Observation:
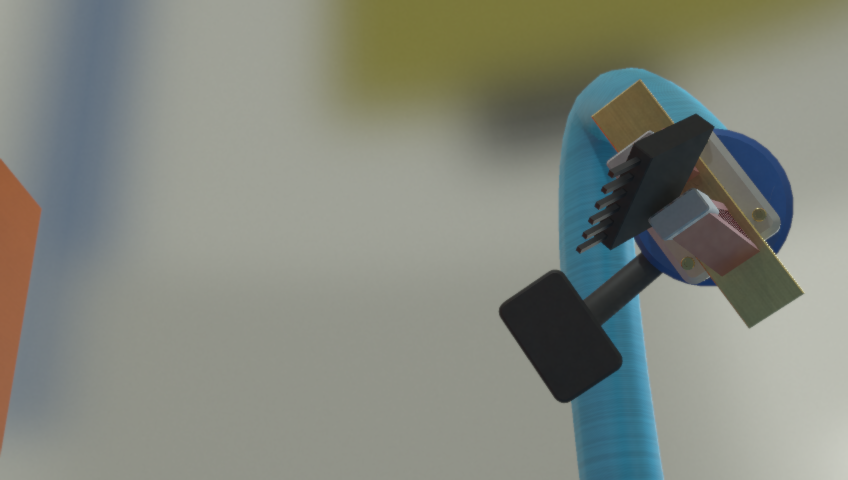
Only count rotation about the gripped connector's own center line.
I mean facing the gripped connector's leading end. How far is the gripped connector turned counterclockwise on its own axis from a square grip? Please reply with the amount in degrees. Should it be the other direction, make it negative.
19
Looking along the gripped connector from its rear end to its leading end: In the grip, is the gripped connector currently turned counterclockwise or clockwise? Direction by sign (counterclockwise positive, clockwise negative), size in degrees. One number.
-19
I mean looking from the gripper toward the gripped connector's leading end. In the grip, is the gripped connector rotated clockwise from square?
Yes
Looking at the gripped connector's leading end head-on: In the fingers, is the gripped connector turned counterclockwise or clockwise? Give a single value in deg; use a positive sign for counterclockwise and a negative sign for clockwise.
19
